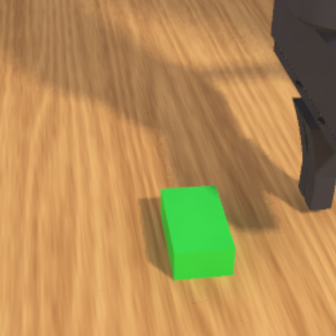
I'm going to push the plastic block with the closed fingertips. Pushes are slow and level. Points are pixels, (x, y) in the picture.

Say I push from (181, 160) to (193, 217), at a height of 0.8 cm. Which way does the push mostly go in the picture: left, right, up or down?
down

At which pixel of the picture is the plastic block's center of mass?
(195, 230)

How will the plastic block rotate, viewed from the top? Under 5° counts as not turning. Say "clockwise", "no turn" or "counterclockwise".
no turn
